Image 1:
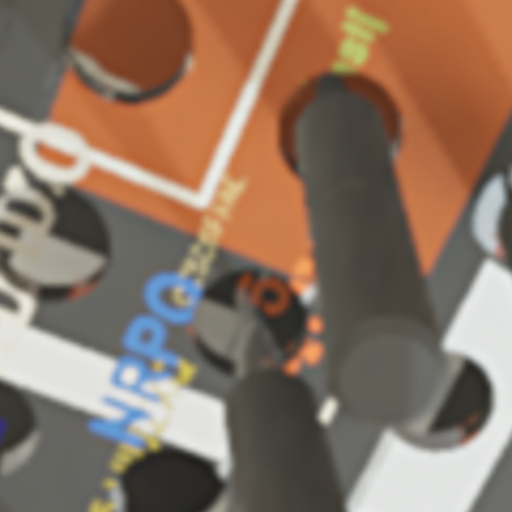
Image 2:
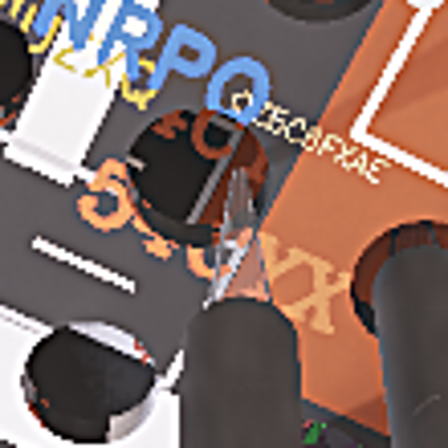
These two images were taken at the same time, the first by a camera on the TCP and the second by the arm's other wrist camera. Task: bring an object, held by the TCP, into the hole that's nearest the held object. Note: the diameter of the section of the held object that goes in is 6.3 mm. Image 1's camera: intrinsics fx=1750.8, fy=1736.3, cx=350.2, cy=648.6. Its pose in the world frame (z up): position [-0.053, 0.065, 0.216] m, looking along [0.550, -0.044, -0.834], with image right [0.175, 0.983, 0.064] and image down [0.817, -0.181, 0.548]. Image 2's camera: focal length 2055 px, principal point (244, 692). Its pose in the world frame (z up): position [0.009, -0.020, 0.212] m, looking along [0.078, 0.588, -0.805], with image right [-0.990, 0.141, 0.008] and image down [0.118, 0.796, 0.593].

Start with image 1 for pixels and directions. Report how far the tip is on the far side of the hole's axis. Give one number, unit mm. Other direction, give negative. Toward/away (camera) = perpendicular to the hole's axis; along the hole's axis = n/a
-3.8

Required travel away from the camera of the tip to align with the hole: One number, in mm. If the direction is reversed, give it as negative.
3.8

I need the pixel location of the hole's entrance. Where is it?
(250, 325)

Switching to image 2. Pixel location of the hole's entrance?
(197, 179)

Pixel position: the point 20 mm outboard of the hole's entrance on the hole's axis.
(194, 274)

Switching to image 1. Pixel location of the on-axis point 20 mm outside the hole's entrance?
(254, 403)

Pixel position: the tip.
(243, 294)

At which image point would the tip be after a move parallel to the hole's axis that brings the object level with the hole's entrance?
(243, 293)

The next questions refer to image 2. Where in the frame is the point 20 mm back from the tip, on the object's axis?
(240, 284)

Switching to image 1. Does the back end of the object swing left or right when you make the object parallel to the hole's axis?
Left

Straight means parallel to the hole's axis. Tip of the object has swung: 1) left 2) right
1

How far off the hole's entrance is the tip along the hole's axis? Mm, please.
0.2 mm

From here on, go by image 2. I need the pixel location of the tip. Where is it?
(239, 174)

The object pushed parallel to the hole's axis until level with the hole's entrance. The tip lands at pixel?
(239, 173)

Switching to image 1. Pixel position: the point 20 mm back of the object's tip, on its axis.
(260, 369)
